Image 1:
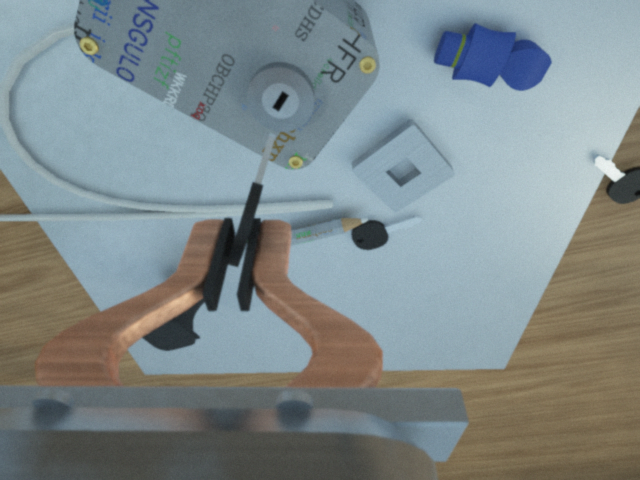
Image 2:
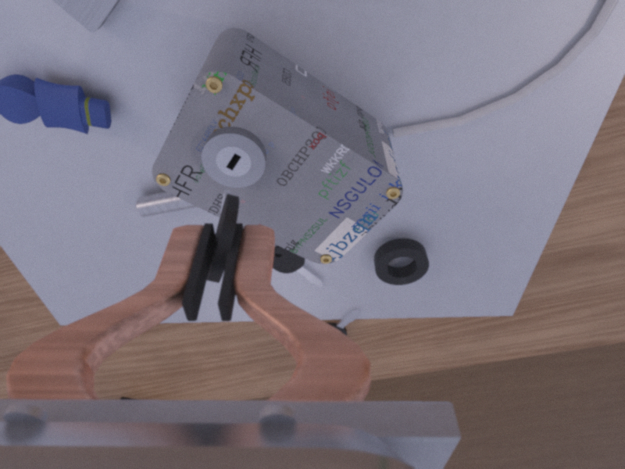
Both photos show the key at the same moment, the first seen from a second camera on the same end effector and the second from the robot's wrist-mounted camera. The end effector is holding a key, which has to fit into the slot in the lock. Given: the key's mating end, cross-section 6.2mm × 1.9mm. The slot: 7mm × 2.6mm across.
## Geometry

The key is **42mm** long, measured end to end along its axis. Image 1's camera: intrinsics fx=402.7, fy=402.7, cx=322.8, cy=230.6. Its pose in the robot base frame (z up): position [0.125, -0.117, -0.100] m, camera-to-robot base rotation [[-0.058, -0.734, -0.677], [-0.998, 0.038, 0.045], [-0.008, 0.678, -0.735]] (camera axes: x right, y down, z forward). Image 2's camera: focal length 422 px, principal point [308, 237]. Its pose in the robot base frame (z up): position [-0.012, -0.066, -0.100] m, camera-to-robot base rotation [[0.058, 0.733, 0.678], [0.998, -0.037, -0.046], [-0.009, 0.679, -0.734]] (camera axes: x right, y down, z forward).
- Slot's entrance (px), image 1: [280, 101]
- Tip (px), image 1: [272, 135]
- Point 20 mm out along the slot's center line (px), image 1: [274, 131]
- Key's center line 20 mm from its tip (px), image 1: [255, 189]
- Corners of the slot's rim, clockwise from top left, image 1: [282, 90], [289, 95], [278, 111], [271, 107]
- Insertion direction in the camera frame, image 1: [0.01, -0.68, 0.73]
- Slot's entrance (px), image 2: [233, 161]
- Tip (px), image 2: [227, 193]
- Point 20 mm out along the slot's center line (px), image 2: [224, 196]
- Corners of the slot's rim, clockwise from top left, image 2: [234, 152], [241, 156], [232, 170], [225, 167]
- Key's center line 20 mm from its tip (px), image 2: [224, 219]
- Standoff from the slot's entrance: 19.9 mm
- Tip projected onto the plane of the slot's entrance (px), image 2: [235, 158]
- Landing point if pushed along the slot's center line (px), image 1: [278, 105]

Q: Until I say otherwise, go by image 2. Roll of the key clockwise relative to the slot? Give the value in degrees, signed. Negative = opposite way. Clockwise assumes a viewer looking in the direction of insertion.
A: -14.2

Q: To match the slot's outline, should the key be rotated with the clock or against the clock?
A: with

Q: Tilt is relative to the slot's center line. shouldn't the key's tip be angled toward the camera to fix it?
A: yes

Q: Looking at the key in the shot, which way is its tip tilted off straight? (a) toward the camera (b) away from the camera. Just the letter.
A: b

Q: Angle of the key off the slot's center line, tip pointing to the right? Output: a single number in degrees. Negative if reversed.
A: -3.0

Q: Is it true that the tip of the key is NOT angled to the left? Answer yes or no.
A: no

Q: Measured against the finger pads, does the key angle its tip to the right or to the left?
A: Left

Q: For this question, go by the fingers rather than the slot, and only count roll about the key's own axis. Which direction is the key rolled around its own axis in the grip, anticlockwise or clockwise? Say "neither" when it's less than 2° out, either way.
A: Clockwise

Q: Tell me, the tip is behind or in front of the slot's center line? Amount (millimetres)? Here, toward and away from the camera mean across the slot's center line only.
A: 1.6 mm in front

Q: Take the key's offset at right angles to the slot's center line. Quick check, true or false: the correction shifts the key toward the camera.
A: False
